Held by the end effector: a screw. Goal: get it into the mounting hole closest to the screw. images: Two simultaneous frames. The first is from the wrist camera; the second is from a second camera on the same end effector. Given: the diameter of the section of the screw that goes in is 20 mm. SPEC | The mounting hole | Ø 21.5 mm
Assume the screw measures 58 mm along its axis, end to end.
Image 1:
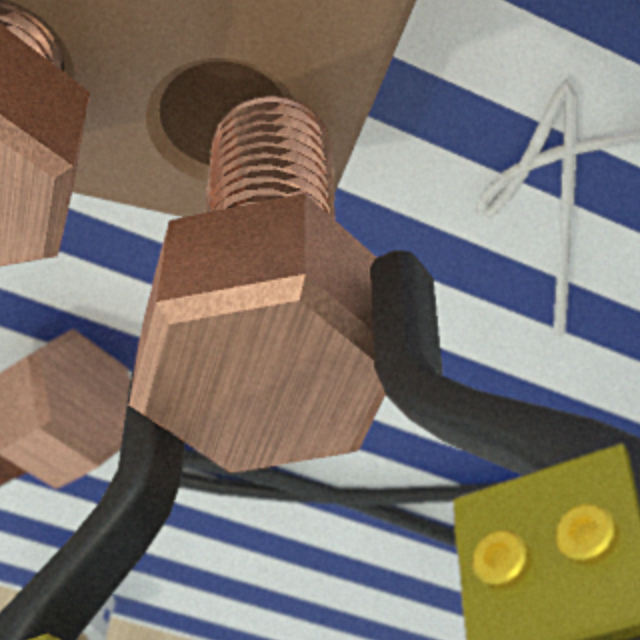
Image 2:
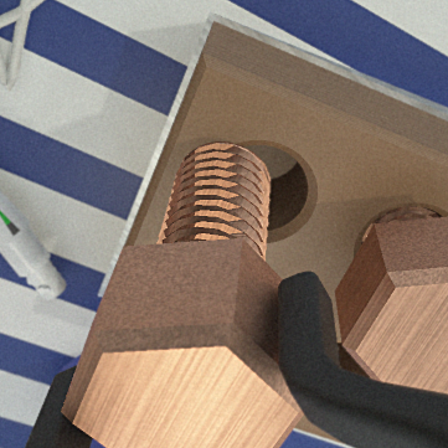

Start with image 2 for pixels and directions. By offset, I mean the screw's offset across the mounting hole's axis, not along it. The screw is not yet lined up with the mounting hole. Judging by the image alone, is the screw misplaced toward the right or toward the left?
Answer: Toward the left

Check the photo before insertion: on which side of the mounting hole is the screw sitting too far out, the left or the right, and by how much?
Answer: The left, 7.8 mm

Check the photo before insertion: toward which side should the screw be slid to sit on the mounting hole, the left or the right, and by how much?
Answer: The right, 7.8 mm

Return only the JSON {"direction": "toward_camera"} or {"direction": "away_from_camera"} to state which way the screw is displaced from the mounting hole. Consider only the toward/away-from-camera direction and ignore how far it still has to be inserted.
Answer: {"direction": "toward_camera"}

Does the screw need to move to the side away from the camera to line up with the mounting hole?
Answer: Yes

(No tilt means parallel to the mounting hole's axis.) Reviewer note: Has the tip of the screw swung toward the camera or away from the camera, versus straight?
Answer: The tip has swung 7° toward the camera.

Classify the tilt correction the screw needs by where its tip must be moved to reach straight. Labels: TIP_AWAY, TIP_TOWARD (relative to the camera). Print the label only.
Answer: TIP_AWAY

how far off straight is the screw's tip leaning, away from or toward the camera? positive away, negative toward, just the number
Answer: -7°
